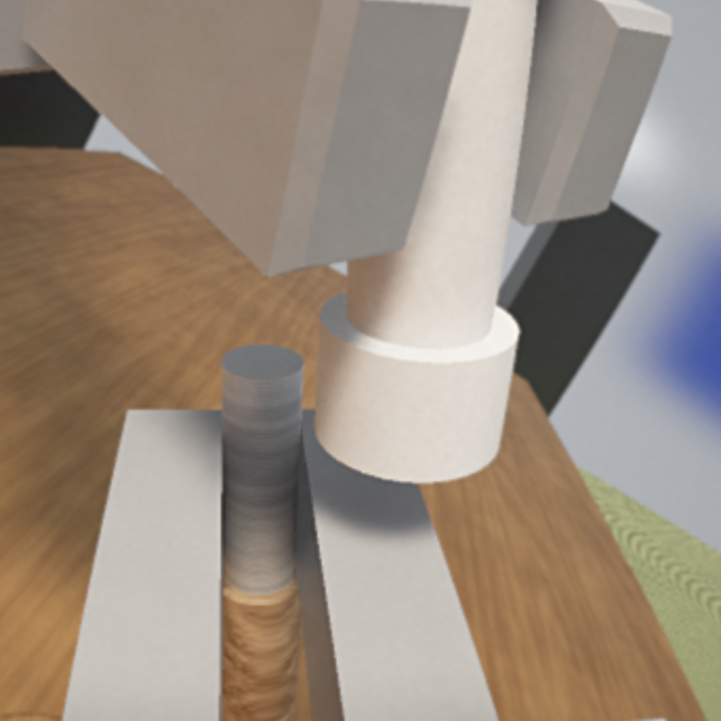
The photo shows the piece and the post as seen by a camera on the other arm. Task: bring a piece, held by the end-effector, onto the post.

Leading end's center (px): [407, 432]
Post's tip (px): [262, 361]
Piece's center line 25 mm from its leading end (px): [431, 177]
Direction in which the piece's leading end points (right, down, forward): [-0.01, 0.91, 0.42]
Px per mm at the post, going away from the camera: 3.7
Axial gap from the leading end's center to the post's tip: 1.9 mm
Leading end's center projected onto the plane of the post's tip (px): [405, 449]
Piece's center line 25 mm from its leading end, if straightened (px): [431, 177]
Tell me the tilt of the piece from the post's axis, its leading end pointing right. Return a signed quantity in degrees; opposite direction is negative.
0.0
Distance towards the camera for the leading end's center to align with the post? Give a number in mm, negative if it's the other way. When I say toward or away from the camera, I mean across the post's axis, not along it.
-18.2
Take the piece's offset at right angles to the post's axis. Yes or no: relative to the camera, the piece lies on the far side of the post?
No
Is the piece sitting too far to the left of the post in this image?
No
